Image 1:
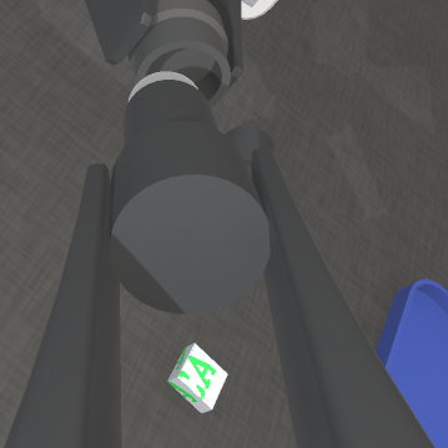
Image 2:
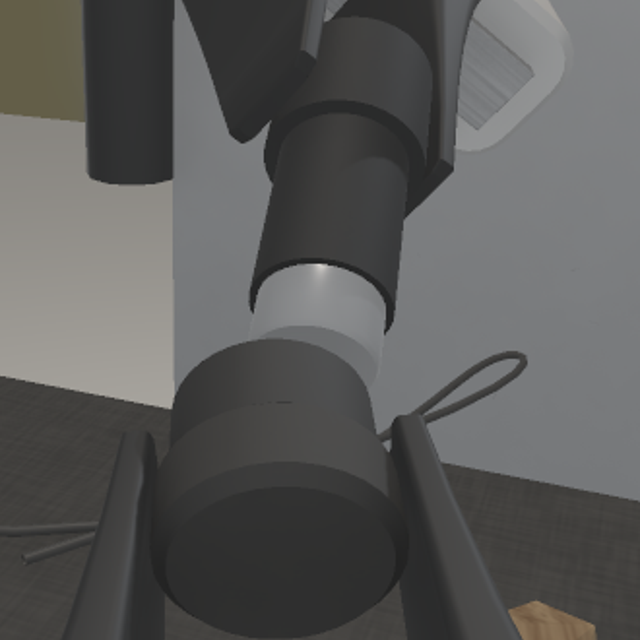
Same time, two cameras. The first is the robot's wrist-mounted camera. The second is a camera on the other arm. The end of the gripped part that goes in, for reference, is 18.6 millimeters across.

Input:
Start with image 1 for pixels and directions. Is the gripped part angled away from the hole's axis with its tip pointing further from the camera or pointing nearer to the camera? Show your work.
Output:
If it were straight, the gripped part would be seen about 40° from end-on
It's seen about 22° from end-on
Its back end leans 40 - 22 = 18° nearer to the camera, so its tip points further from the camera
So: further
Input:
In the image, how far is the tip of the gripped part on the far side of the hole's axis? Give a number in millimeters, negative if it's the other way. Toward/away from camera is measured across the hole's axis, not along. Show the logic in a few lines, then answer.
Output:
Image 1: tip at [165, 105], hole at [183, 79]
Image 2: tip at [311, 366], hole at [271, 417]
Let g be the gap along the axis, d the offset away from image 1's camera, and s the offset to the right in image 1
s ≈ -5.7 mm
In image 1 it looks 5.4 mm out along the axis: 0.61 g + 0.79 d + 0.02 s = 5.4
In image 2 it looks 6.7 mm out along the axis: 0.67 g - 0.53 d + 0.52 s = 6.7
Solving: g = 12.4 mm, d = -2.6 mm
So: -2.6
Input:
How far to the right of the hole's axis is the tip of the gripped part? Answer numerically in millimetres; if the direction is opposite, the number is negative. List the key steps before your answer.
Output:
Tip at [165, 105], hole at [183, 79]
Gap along the axis ≈ 12.4 mm
Pushed straight in, it lands at [160, 75]
Its miss has a component of 21.7 px to the left
Scale that way ≈ 3.78 px/mm
Offset = 21.7 / 3.78 = 5.7 mm
So: -5.7
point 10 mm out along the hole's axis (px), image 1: [187, 103]
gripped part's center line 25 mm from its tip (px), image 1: [172, 148]
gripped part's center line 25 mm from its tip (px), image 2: [332, 235]
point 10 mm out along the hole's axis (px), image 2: [268, 367]
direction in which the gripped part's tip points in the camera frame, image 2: [-0.16, 0.76, -0.63]
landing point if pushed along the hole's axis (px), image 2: [318, 427]
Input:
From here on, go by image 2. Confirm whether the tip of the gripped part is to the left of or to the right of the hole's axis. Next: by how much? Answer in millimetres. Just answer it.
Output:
right, 5.9 mm
